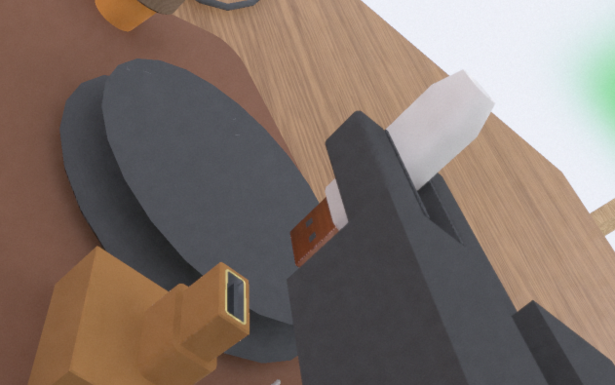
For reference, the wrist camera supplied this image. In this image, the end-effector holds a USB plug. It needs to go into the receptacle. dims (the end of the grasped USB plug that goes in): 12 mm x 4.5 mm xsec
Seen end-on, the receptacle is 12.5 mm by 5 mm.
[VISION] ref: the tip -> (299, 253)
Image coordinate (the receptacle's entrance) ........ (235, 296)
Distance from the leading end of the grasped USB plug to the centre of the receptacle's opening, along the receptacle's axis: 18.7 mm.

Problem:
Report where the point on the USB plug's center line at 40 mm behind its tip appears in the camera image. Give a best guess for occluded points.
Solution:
(448, 114)

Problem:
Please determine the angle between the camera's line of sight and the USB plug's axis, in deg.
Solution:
68°

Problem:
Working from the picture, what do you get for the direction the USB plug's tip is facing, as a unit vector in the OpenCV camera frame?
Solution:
[-0.62, 0.67, 0.40]

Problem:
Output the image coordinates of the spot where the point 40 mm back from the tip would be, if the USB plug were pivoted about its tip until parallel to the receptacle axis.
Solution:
(461, 133)

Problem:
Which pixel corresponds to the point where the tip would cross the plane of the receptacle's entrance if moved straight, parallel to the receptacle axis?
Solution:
(237, 300)

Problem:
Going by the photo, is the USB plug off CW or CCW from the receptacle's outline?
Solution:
It's off 3° CW.

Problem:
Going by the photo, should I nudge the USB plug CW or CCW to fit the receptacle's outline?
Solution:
Nudge it 3° CCW.

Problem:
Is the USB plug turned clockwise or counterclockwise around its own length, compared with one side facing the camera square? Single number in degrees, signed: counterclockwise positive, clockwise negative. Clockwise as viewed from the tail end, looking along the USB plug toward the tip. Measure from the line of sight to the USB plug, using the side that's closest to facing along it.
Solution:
29

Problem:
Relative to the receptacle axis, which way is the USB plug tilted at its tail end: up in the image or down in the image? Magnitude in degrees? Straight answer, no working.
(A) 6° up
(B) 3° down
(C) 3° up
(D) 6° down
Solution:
A

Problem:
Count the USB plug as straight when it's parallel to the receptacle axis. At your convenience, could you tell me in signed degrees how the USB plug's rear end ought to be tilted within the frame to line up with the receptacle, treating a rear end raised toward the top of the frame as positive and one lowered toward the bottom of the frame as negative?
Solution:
-6°

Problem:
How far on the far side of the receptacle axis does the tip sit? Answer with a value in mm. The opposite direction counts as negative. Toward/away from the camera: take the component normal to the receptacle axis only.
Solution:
-0.3

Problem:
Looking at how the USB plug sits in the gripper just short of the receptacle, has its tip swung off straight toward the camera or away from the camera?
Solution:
Its tip has swung 4° toward the camera.
